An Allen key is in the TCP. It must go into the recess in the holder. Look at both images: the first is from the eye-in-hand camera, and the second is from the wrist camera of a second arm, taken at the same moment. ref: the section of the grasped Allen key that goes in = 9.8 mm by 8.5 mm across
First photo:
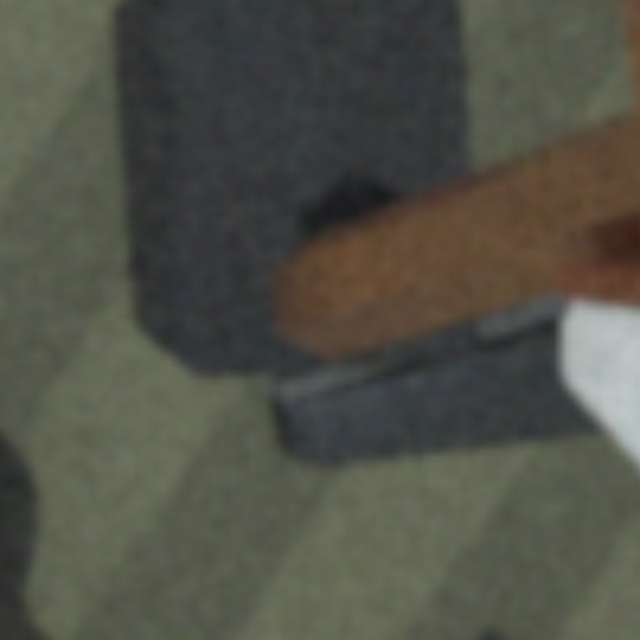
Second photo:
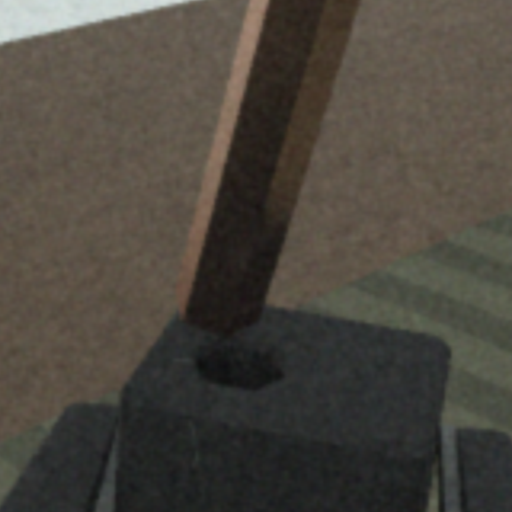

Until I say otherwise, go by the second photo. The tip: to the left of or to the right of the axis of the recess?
left

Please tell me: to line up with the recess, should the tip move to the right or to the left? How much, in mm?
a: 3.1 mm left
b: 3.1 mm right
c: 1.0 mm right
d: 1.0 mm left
b
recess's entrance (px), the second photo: (240, 362)
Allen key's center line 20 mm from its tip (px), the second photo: (256, 167)

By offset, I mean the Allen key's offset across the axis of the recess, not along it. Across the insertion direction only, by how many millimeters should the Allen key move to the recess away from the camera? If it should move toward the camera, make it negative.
-5.0 mm

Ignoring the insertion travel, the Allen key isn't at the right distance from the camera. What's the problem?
It's too far from the camera.
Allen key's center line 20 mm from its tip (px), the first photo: (431, 259)
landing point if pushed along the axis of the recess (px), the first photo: (311, 295)

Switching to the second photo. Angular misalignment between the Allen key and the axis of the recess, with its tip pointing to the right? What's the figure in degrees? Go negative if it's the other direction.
-9

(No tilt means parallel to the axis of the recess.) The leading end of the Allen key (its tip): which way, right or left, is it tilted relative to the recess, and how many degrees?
Left, 9°
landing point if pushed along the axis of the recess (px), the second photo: (213, 337)
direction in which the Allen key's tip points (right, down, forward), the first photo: [-0.35, 0.20, 0.91]
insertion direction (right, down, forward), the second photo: [-0.11, 0.94, 0.32]
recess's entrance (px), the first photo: (358, 239)

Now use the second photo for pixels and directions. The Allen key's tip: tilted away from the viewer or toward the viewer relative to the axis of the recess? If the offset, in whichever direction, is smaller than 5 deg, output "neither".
away

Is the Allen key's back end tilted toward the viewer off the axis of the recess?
yes
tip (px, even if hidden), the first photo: (319, 299)
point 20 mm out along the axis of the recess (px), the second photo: (255, 188)
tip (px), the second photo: (215, 309)
